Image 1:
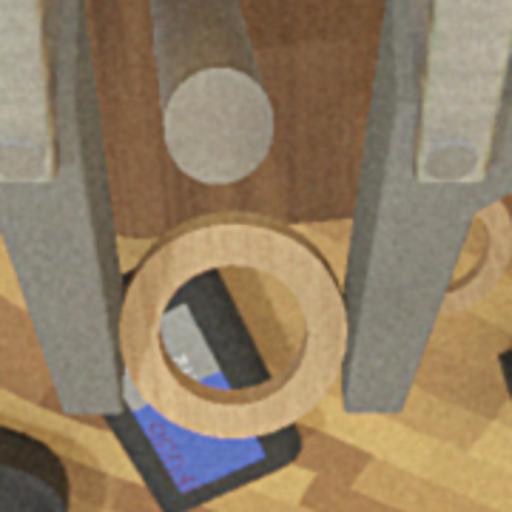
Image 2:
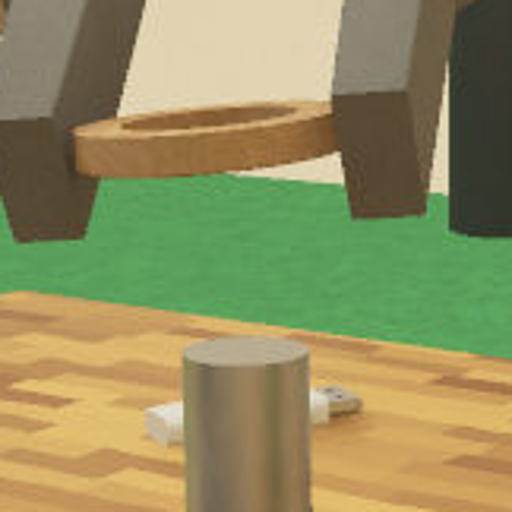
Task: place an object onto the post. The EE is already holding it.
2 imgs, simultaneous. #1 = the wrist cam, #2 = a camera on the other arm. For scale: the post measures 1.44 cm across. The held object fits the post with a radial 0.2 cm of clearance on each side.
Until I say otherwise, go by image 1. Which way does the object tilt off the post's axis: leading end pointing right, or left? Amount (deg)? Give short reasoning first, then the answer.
Leading end at x=233, y=323
10 mm back along its center line: x=233, y=361
If it were straight, that would be at x=239, y=361
The difference has a component of 6.3 px left
At about 8.37 px/mm, that's 6.3 / 8.37 = 0.8 mm
Its back end leans asin(0.8 / 10) = 5° that way, so its leading end points right
Final answer: Right, 5 degrees
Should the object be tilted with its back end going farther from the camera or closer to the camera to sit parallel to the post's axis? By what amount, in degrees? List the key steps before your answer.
Leading end at x=233, y=323
10 mm back along its center line: x=233, y=361
If it were straight, that would be at x=239, y=361
The difference has a component of 1.4 px closer to the camera
At about 7.66 px/mm, that's 1.4 / 7.66 = 0.2 mm
Its back end leans asin(0.2 / 10) = 1° that way, so its leading end points farther from the camera
Final answer: Farther, 1 degree
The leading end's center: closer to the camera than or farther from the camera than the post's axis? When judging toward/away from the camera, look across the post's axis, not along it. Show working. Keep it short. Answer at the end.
Image 1: leading end at x=233, y=323, post at x=219, y=127
Image 2: leading end at x=213, y=157, post at x=245, y=350
Let g be the gap along the axis, d the offset away from image 1's camera, and s the offset to the right in image 1
s ≈ -2.9 mm
In image 1 it looks 21.9 mm out along the axis: 0.32 g + 0.95 d + 0.02 s = 21.9
In image 2 it looks 19.9 mm out along the axis: 0.97 g - 0.23 d = 19.9
Solving: g = 24.1 mm, d = 15.0 mm
Final answer: Farther
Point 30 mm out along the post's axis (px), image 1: x=238, y=219
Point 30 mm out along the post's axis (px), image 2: x=239, y=84
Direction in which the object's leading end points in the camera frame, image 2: [0.09, 0.98, 0.17]
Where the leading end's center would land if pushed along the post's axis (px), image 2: x=219, y=384
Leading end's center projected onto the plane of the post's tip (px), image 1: x=219, y=243
